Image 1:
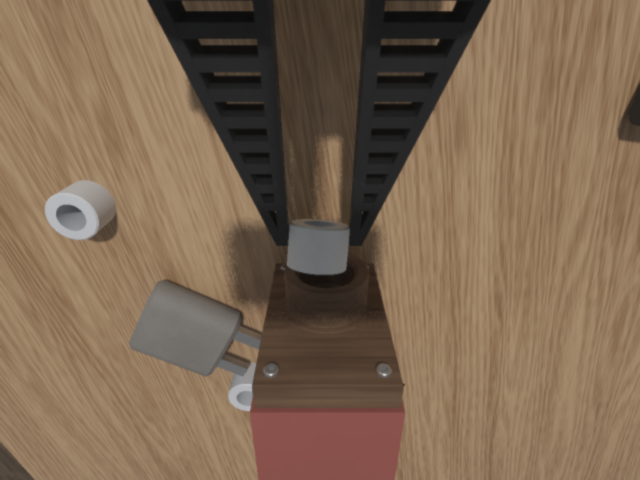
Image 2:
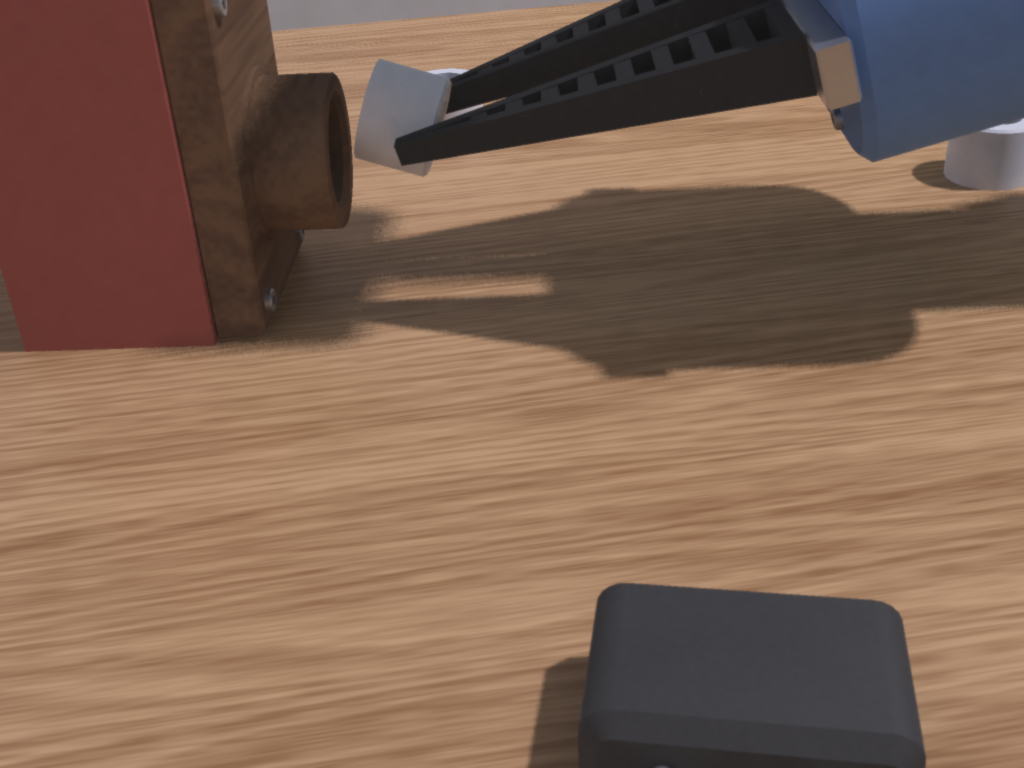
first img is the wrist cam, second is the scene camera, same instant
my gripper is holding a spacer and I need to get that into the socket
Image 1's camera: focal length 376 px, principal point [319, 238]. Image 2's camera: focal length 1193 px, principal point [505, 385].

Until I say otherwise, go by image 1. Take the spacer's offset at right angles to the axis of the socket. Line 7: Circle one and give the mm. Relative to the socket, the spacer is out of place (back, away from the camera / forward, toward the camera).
Forward, toward the camera, 7.8 mm
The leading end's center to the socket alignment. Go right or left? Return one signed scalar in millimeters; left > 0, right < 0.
-3.7
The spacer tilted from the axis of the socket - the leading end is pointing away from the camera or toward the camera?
Toward
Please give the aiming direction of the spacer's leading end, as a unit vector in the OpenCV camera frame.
[-0.08, 0.98, 0.19]
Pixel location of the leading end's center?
[316, 266]
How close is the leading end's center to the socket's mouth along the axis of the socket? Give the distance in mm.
6.5 mm
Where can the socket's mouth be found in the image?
[326, 269]
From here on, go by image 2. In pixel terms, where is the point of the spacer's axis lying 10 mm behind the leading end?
[413, 121]
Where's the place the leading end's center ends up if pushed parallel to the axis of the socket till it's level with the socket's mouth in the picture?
[337, 110]
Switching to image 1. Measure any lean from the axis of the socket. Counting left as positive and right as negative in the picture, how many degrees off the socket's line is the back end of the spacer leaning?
-4.5°
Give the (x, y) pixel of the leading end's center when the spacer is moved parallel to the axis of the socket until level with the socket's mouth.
[316, 280]
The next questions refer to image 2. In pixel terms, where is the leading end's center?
[368, 108]
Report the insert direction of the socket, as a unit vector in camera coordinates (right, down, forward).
[-1.00, 0.03, 0.05]
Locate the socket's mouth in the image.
[339, 151]
